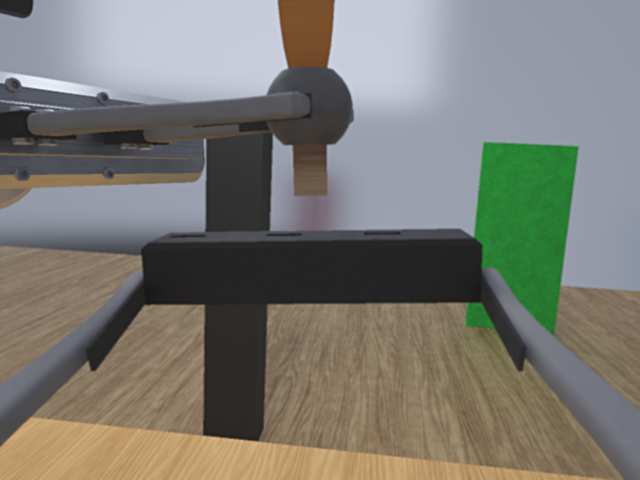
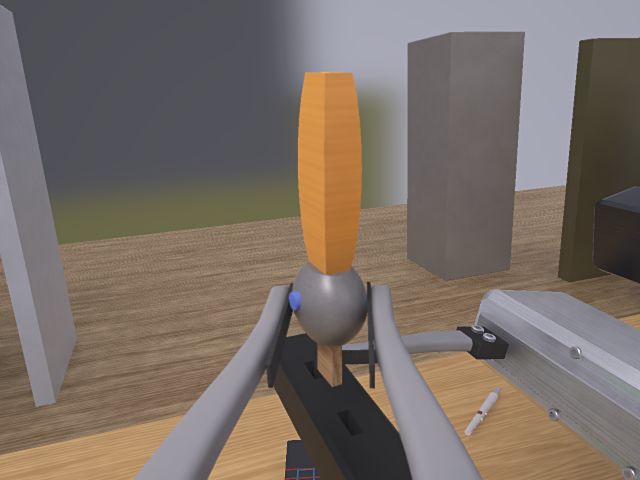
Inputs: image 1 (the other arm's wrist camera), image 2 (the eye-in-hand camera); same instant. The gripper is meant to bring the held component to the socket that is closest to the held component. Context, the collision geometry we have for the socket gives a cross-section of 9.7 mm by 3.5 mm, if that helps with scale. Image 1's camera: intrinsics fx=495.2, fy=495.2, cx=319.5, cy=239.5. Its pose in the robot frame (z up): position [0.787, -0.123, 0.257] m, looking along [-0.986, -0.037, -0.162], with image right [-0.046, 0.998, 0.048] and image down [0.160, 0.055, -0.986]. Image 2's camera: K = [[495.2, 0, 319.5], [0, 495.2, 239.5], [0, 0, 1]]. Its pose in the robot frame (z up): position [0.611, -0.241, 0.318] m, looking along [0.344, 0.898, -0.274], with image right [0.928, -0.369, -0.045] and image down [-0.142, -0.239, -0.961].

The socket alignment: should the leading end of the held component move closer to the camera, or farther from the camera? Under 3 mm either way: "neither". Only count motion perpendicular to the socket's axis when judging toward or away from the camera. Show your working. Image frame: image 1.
Image 1: tip at [310, 195], socket at [284, 234]
Image 2: tip at [329, 376], socket at [349, 422]
Let g be the gap along the axis, d the offset away from image 1's camera, and s the offset to the right in image 1
s ≈ 7.5 mm
In image 1 it looks 10.4 mm out along the axis: 0.99 g + 0.16 d = 10.4
In image 2 it looks -5.6 mm across the axis (right is positive): -0.86 d - 0.51 s = -5.6
Solving: g = 10.2 mm, d = 2.1 mm
=> neither
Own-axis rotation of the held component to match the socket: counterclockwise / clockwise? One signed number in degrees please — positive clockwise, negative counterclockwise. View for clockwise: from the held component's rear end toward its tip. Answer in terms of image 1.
4
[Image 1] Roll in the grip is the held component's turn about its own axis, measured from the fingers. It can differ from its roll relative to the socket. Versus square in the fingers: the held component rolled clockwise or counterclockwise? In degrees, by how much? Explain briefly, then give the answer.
Across its tip, its midline runs from [295, 195] to [326, 195]
Square in the fingers, that would run from [297, 195] to [324, 195]
So it's rolled about 30° counterclockwise
=> 30° counterclockwise
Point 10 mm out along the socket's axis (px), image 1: [283, 197]
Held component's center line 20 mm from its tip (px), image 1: [309, 119]
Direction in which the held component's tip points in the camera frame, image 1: [0.02, 0.99, 0.17]
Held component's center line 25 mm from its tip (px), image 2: [329, 292]
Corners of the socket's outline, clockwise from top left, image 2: [336, 412], [348, 409], [364, 432], [351, 436]
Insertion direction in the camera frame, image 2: [0.01, 0.94, 0.33]
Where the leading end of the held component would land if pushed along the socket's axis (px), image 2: [329, 408]
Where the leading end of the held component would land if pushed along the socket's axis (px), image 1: [311, 232]
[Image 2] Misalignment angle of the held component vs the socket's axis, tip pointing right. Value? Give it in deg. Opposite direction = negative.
0
